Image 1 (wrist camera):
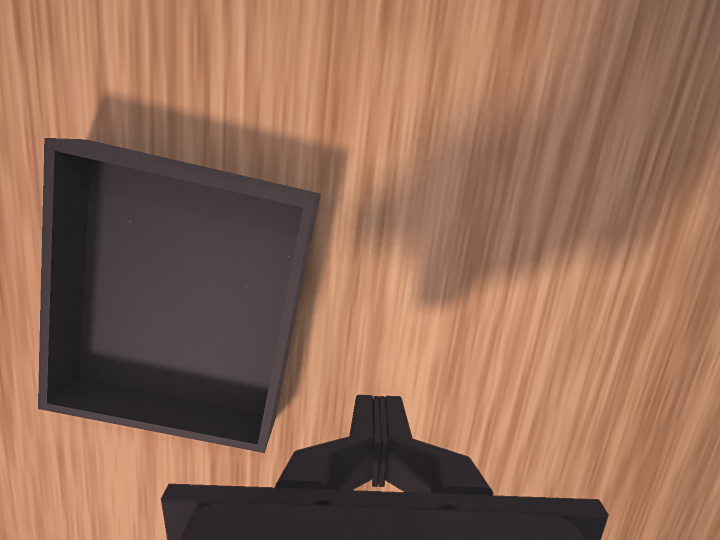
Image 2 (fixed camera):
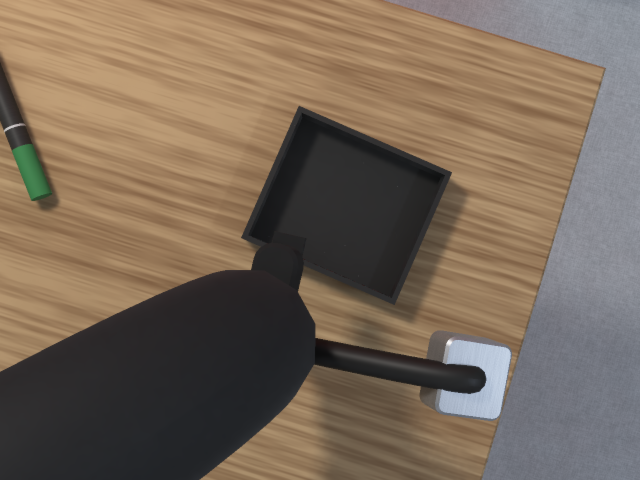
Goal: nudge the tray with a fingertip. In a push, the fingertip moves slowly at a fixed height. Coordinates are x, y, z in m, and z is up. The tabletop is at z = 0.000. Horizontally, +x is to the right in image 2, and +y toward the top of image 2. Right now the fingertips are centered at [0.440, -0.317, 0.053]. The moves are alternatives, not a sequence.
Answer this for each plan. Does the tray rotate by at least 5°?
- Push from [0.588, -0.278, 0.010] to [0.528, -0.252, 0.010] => No
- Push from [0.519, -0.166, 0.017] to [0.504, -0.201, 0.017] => No
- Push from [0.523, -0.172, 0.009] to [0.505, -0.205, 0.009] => No
